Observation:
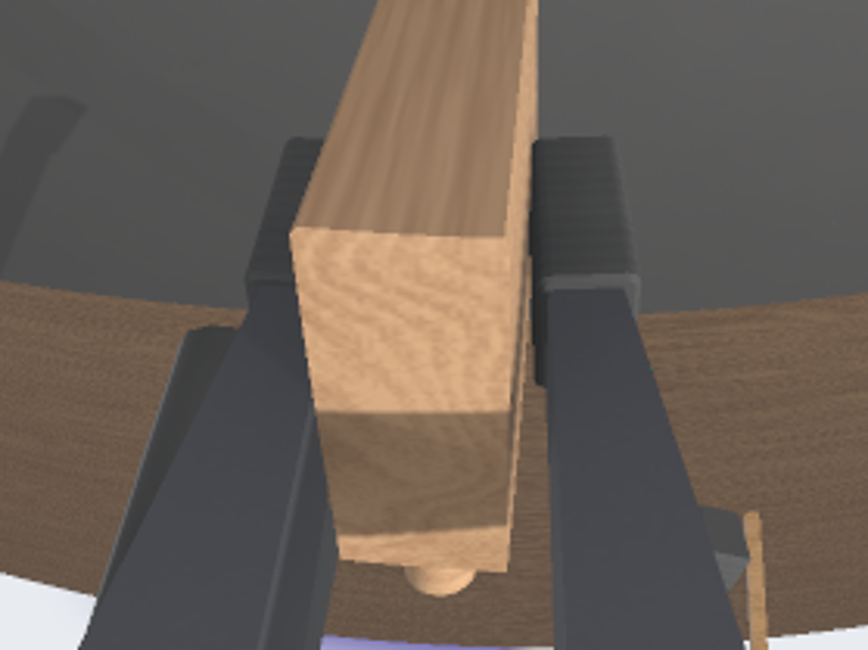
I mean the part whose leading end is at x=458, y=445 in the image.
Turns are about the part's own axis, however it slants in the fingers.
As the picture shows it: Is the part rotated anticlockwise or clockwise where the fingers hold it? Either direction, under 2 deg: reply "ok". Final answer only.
clockwise
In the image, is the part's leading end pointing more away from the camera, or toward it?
away
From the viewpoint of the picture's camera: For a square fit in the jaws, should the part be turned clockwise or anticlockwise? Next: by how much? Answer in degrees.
anticlockwise, 4 deg
